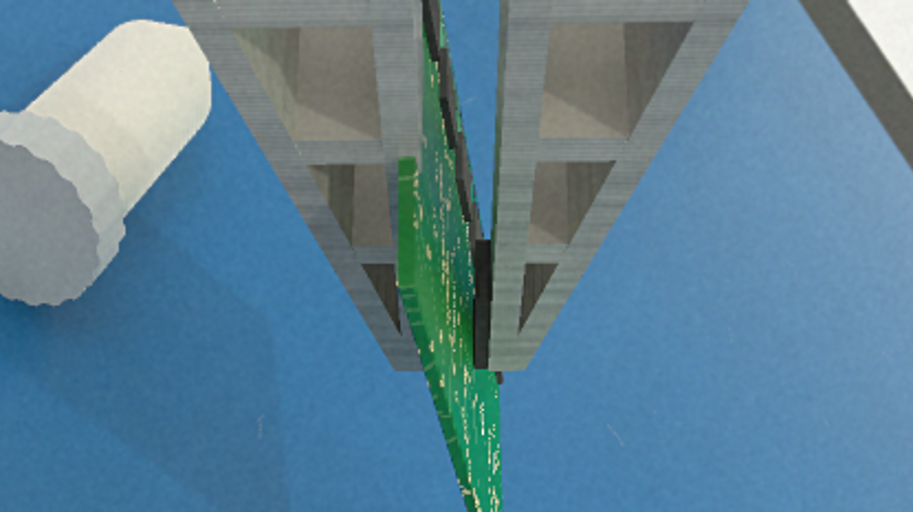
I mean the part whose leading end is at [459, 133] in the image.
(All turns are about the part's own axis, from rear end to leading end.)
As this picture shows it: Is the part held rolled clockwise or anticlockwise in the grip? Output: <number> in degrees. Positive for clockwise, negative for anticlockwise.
-8
